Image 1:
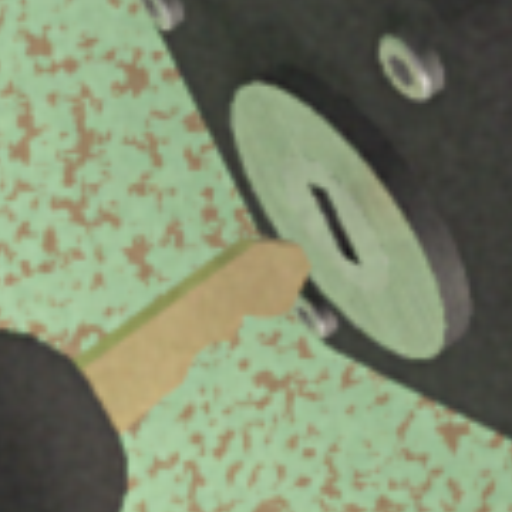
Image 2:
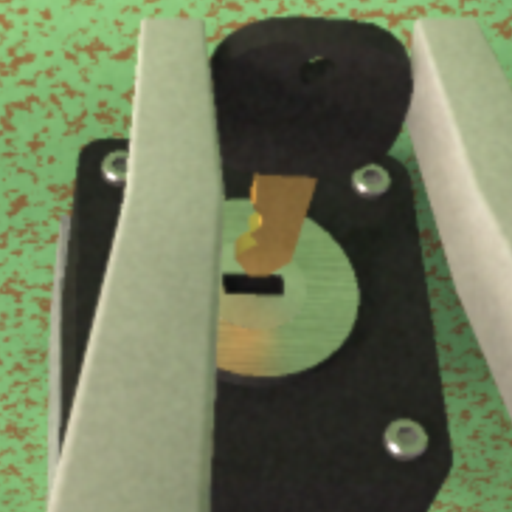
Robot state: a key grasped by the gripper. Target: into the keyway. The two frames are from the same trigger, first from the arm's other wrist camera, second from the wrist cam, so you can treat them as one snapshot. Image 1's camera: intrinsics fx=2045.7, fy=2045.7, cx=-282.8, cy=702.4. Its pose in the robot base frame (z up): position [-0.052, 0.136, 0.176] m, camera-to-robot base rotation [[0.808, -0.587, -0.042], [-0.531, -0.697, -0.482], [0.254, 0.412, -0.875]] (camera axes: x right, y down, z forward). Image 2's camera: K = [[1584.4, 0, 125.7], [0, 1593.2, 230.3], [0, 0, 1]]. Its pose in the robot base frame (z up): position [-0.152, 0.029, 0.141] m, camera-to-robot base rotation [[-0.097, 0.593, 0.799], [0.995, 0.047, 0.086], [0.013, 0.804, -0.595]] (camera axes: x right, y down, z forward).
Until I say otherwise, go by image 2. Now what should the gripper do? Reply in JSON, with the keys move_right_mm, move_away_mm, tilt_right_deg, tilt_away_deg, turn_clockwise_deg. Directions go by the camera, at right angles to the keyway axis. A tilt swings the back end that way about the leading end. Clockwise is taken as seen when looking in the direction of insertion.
{"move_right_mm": 0.1, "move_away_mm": 0.0, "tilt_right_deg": 0, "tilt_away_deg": 0, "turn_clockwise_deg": 0}
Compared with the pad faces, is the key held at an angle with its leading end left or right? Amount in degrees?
5° left
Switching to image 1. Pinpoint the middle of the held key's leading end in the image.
(298, 252)
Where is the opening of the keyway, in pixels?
(335, 223)
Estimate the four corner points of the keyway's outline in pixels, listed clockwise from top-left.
(306, 180), (326, 188), (363, 266), (343, 258)
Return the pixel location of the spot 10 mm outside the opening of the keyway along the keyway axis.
(229, 300)
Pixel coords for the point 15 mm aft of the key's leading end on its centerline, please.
(139, 367)
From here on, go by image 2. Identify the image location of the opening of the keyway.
(253, 284)
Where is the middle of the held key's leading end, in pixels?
(257, 267)
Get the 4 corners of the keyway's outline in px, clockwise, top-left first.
(221, 272), (283, 275), (284, 296), (223, 293)
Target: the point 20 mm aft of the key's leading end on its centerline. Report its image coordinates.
(287, 159)
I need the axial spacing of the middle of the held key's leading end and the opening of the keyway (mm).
4
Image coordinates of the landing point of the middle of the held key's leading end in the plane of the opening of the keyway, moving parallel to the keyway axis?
(252, 284)
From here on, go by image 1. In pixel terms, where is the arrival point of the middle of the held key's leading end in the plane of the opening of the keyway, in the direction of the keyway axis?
(335, 225)
